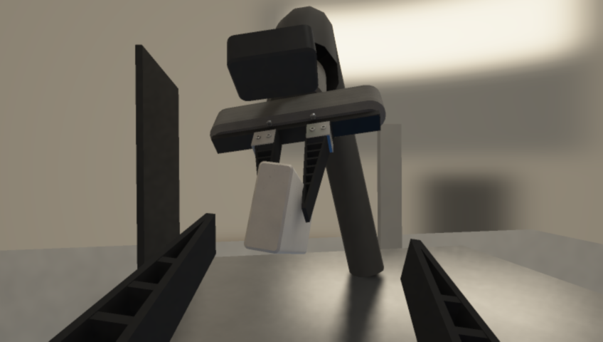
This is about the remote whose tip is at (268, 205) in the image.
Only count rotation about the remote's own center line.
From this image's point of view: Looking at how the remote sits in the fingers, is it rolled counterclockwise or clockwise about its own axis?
clockwise
